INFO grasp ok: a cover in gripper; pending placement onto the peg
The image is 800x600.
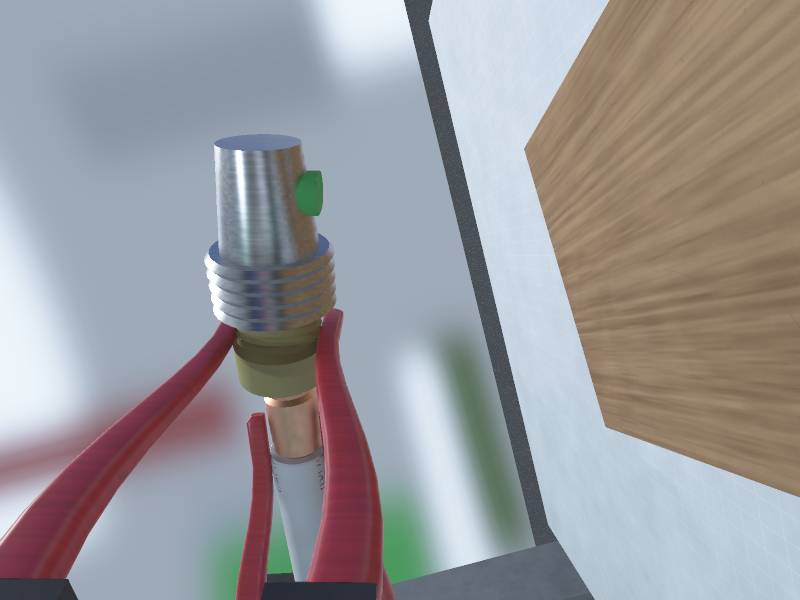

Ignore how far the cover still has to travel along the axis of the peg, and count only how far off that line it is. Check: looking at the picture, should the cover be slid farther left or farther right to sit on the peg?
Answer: Farther right

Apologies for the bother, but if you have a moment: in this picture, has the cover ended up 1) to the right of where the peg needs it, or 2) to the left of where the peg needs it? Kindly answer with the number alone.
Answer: 2

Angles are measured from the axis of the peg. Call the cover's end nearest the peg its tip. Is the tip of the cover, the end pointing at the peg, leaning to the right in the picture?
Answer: No

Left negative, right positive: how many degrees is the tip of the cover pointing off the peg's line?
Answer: -3°

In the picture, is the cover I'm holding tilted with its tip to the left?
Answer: Yes

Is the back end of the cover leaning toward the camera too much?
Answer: Yes

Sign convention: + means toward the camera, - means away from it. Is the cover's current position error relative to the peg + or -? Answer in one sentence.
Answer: The error is +.

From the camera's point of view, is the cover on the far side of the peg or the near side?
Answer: The near side

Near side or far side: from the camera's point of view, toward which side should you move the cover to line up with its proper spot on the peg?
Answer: Far side
